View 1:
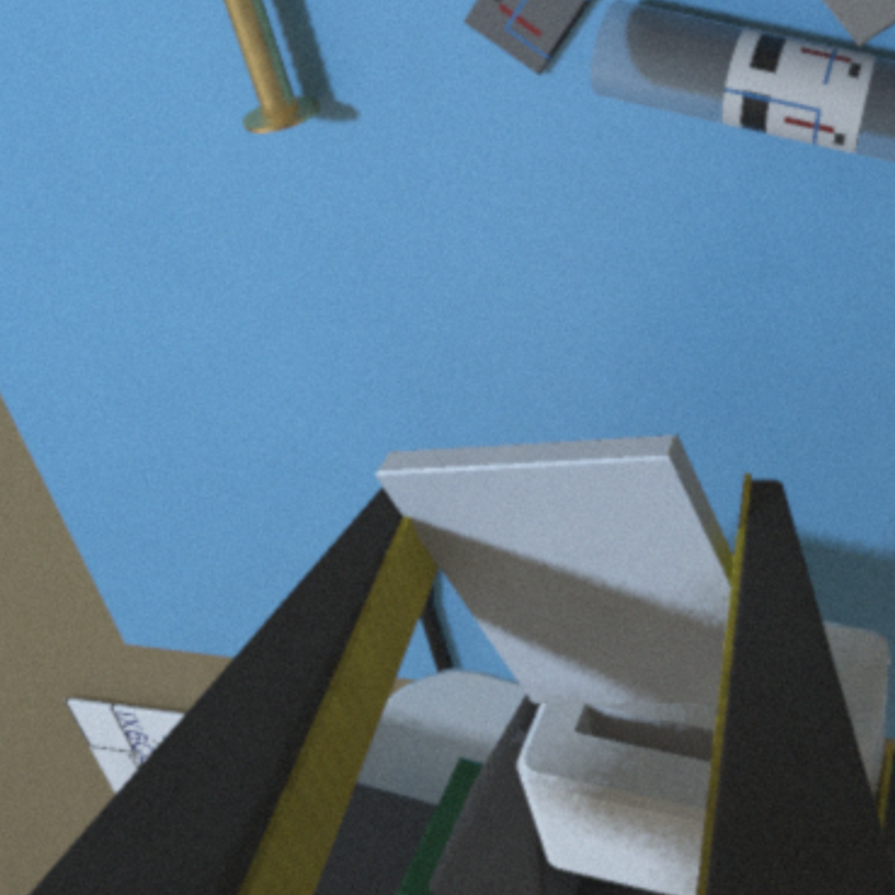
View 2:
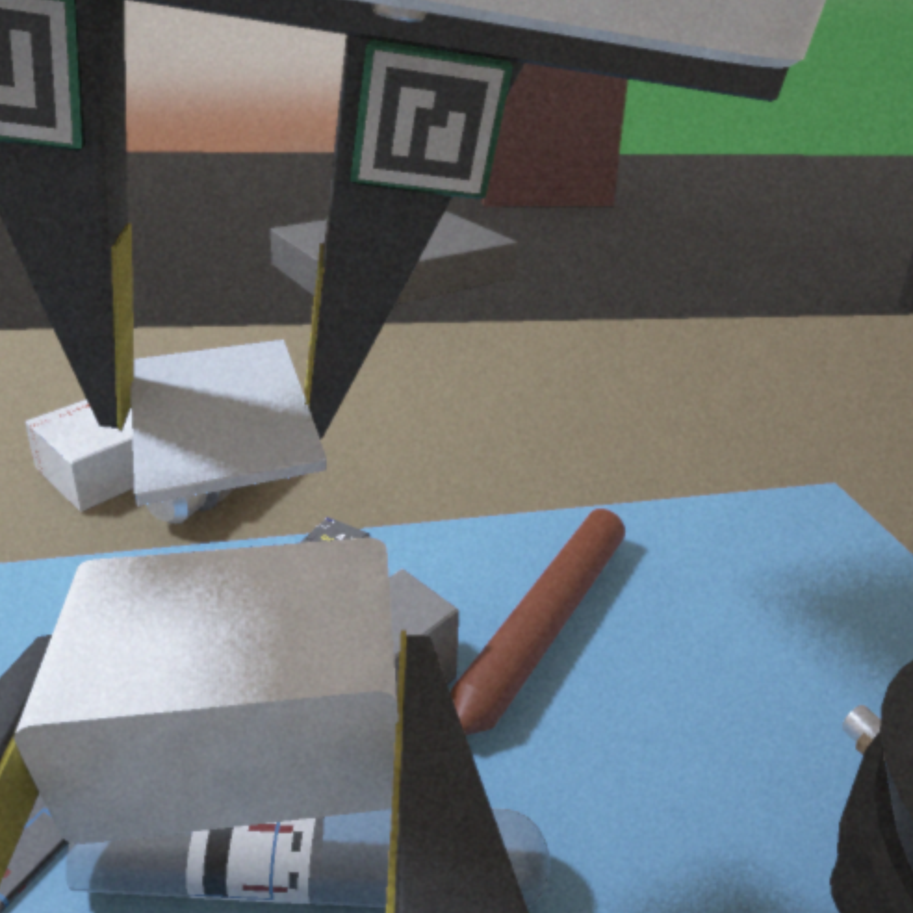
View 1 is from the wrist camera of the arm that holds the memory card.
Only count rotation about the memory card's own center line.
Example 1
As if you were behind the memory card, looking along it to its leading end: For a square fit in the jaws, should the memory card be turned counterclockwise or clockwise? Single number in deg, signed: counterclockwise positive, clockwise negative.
7
